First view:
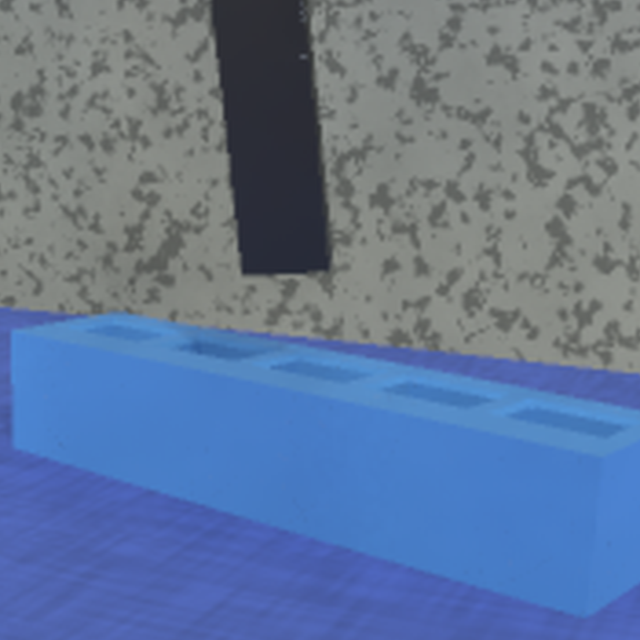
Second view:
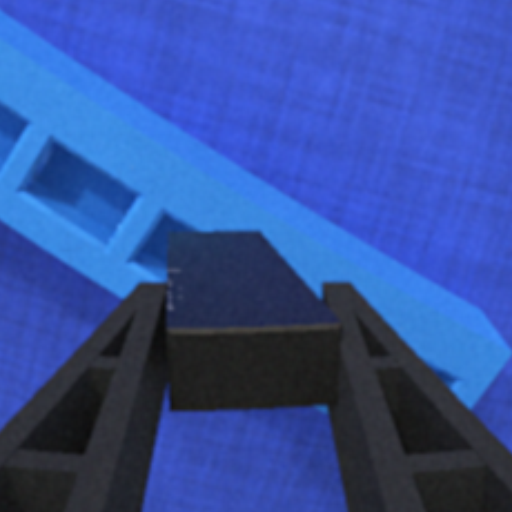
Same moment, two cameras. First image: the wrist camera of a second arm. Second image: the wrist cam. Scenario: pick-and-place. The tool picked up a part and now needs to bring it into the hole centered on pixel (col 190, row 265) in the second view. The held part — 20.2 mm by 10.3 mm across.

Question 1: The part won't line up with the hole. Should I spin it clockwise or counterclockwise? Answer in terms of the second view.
Spin it 33° clockwise.
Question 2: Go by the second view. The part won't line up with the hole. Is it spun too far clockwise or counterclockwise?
It's spun 33° too far counterclockwise.
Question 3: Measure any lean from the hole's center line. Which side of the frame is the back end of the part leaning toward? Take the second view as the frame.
Right
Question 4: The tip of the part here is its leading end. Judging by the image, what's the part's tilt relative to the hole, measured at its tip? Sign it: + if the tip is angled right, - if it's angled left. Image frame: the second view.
-4°
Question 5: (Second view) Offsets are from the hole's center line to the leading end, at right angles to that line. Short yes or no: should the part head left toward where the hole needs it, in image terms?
Yes
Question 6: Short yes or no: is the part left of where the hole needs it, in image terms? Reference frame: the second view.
No
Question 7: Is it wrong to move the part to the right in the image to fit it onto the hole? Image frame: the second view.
Yes
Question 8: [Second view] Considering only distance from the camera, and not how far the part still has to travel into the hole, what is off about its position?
It is too close to the camera
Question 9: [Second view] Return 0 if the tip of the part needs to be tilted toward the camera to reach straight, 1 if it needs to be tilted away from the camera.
0
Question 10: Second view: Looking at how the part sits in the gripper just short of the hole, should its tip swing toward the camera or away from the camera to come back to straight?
Its tip should swing 10° toward the camera.
